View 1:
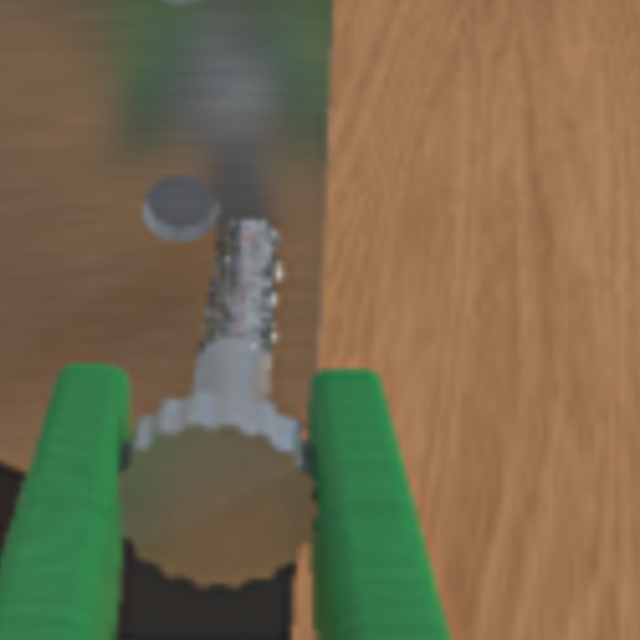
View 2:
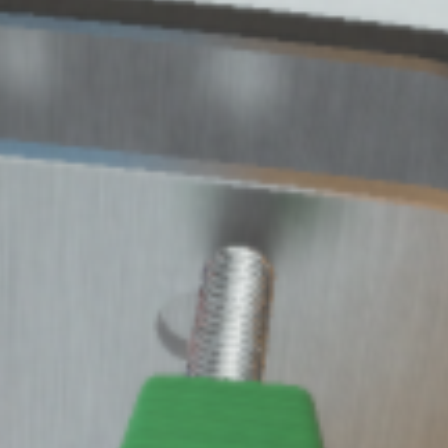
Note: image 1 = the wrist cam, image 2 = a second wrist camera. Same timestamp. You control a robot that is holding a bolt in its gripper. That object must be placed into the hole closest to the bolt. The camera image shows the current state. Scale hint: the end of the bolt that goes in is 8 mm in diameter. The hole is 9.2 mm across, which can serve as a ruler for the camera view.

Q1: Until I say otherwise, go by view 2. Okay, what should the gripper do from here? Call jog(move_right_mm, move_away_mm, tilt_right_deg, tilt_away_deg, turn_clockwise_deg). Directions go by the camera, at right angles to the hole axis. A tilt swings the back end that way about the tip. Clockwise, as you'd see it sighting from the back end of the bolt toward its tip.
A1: jog(-3.4, 8.8, 0, -4, 0)
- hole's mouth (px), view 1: [180, 208]
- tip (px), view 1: [248, 246]
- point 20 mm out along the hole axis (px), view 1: [174, 285]
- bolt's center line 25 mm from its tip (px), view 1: [235, 350]
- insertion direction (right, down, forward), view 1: [0.00, -0.35, 0.94]
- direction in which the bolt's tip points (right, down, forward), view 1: [0.07, -0.35, 0.94]
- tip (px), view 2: [238, 275]
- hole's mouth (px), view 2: [197, 327]
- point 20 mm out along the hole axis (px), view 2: [178, 435]
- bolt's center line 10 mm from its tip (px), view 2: [230, 331]
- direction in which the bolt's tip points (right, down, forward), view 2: [0.04, -0.64, 0.77]
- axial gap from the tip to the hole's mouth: 2.3 mm
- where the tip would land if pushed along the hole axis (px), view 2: [240, 264]
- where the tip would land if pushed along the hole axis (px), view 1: [248, 238]
